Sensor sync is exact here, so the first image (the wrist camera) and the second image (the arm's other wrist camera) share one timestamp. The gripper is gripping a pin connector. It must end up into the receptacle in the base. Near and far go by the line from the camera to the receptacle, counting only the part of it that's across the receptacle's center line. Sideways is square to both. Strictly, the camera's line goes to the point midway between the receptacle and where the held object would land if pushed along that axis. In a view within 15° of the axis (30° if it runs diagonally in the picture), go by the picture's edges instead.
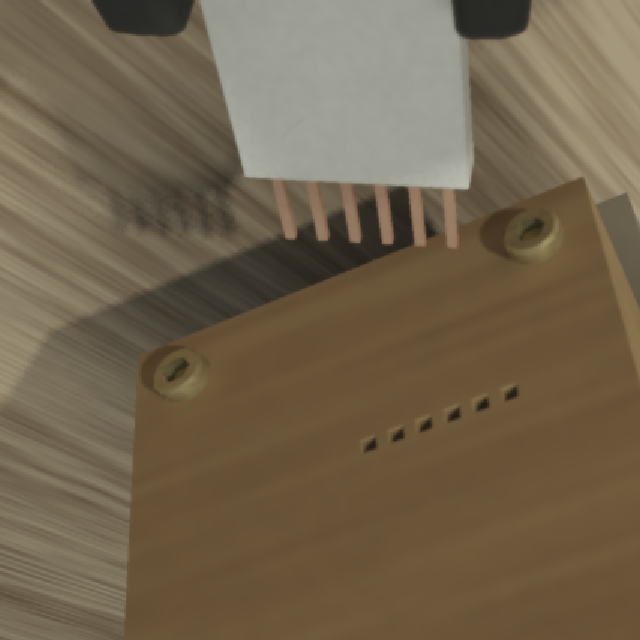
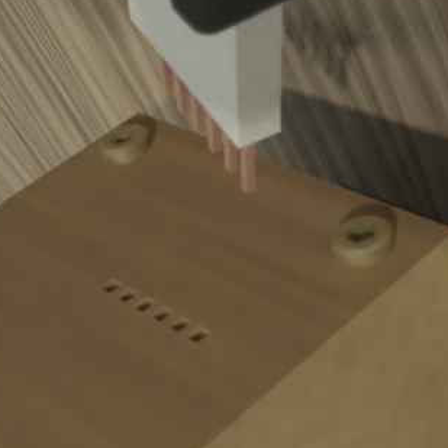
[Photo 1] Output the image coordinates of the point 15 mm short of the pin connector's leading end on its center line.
(344, 58)
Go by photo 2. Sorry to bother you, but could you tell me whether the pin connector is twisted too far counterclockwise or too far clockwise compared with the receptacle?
Clockwise
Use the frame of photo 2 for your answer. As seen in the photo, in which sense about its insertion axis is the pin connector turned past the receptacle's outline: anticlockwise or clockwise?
clockwise
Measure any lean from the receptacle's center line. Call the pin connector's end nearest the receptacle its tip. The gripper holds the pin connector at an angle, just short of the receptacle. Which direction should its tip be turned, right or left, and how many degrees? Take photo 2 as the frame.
Right, 12 degrees
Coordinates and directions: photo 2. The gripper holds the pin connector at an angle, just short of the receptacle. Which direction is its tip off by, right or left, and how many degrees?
Left, 12 degrees
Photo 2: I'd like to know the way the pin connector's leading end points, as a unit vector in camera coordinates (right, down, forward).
[-0.11, 0.52, 0.85]
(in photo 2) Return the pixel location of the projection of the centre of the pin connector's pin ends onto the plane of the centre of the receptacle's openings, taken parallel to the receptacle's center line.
(246, 240)
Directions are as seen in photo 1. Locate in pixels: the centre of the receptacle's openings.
(438, 418)
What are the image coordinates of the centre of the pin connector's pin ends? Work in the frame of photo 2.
(207, 139)
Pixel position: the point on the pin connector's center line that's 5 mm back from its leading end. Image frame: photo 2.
(204, 89)
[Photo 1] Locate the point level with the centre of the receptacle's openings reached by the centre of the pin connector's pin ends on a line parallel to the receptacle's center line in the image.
(428, 321)
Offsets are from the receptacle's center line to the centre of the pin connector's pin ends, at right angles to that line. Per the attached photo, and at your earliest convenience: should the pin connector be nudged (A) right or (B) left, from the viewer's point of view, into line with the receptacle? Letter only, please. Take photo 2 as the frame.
B
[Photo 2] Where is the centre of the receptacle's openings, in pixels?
(152, 309)
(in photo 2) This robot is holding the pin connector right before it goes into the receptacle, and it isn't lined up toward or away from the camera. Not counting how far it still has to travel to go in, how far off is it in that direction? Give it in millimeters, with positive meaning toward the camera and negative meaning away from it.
-4.2 mm
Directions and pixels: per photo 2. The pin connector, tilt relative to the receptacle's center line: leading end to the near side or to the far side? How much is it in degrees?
Far side, 18 degrees
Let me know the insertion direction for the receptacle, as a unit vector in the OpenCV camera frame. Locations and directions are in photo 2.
[0.21, 0.67, 0.72]
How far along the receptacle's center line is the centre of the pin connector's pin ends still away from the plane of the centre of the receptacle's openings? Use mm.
10.3 mm
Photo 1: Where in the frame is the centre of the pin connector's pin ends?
(372, 240)
